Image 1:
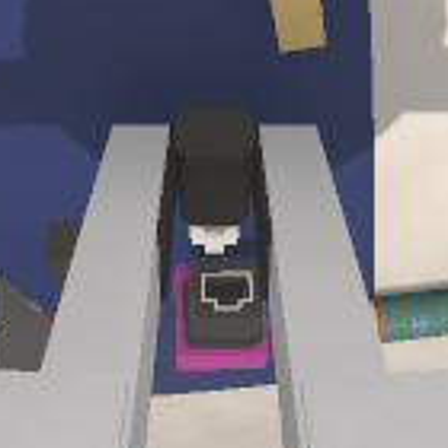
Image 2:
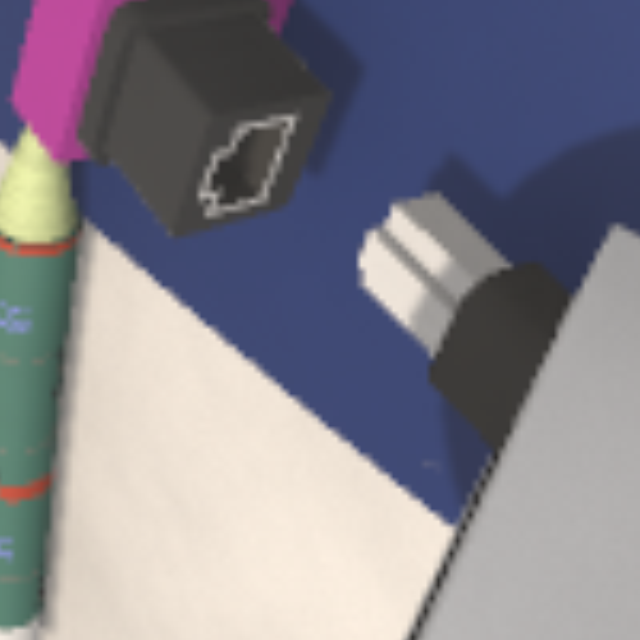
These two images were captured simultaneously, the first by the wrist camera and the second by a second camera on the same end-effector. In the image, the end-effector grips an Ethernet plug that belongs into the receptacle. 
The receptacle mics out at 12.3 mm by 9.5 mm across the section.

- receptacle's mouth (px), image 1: [226, 287]
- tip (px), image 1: [214, 234]
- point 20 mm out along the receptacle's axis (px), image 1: [233, 253]
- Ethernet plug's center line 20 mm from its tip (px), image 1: [214, 193]
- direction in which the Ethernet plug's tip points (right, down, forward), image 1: [0.00, 0.59, 0.81]
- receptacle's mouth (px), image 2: [251, 165]
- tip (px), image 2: [397, 236]
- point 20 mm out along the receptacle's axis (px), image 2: [348, 279]
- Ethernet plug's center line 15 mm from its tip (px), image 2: [482, 321]
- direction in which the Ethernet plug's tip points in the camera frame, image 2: [-0.70, -0.64, 0.32]
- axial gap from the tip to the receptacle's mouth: 19.6 mm
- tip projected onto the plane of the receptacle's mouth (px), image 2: [300, 127]
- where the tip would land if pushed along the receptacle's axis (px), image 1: [209, 268]
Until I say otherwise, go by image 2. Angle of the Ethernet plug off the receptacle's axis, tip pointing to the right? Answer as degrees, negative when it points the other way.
-2
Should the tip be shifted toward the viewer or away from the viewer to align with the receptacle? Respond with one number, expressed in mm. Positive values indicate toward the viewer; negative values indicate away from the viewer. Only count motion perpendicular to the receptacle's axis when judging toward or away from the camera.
1.0
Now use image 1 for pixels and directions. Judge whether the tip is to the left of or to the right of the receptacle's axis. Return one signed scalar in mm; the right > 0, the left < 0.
-5.6
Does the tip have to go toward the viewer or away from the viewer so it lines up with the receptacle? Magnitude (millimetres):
4.9 mm toward
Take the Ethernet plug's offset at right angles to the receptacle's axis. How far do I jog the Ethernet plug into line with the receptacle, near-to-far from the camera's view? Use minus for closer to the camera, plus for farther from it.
-4.9 mm
